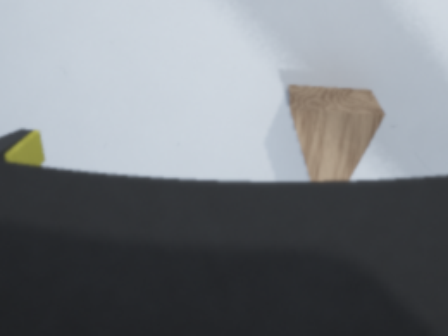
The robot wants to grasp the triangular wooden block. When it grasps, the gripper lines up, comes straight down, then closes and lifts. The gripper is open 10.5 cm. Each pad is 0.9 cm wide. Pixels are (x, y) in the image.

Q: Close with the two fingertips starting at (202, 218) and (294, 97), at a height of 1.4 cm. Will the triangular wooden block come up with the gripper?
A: No
